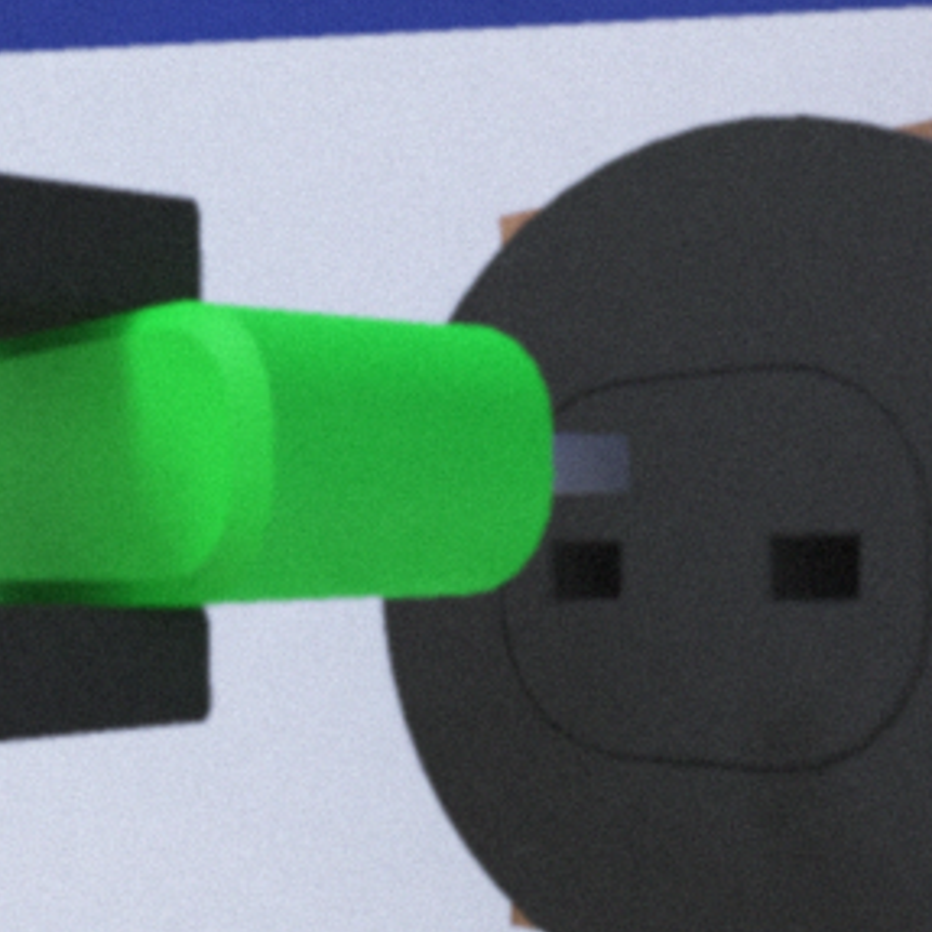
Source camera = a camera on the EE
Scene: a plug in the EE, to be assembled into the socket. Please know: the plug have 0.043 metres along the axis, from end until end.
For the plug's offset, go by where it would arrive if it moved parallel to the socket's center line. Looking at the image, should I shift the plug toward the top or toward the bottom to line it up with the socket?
Shift it toward the bottom of the image.
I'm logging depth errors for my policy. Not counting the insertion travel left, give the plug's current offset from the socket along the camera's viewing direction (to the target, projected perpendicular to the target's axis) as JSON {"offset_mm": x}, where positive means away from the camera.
{"offset_mm": 6.2}
